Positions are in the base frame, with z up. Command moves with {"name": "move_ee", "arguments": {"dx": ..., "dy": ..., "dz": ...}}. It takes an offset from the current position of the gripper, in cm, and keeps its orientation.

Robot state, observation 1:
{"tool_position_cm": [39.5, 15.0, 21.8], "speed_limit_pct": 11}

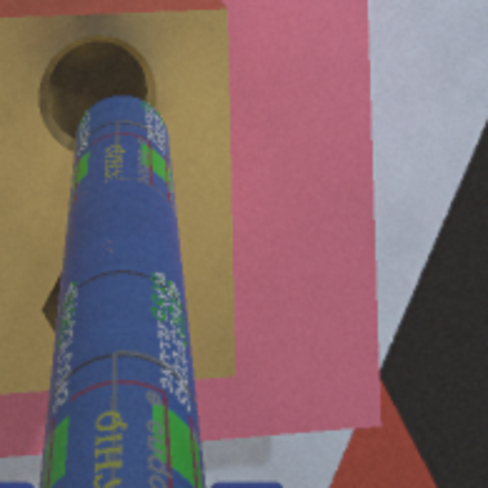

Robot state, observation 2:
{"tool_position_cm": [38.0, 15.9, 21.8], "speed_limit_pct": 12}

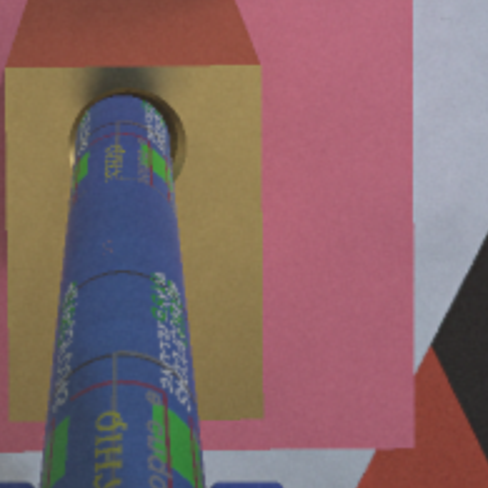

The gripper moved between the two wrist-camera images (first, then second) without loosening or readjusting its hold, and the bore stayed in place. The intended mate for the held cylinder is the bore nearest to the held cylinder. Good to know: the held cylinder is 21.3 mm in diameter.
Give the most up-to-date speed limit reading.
12%

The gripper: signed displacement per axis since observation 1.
[-1.5, 0.9, 0.0]

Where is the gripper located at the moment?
[38.0, 15.9, 21.8]
